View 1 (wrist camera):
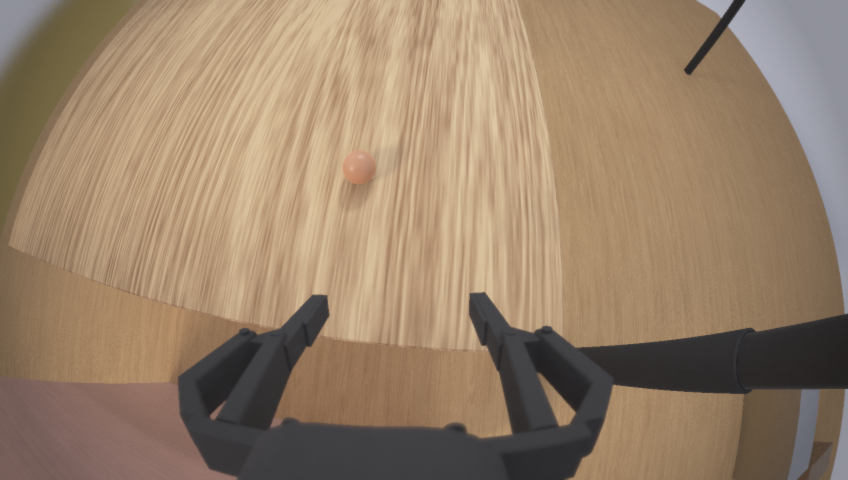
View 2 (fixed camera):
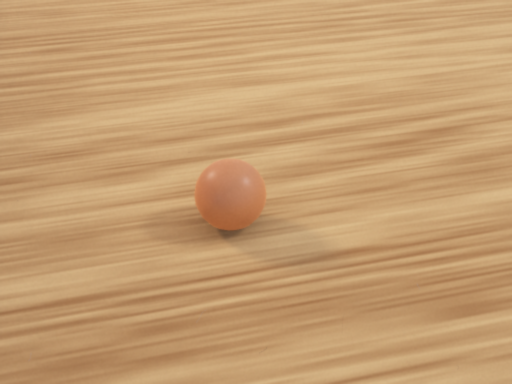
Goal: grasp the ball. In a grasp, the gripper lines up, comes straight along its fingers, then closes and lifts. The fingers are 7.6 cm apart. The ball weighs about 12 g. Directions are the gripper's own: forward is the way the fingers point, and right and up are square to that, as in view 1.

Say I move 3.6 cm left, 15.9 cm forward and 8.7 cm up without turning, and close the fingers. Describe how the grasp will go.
It's held firmly, and lifts cleanly.
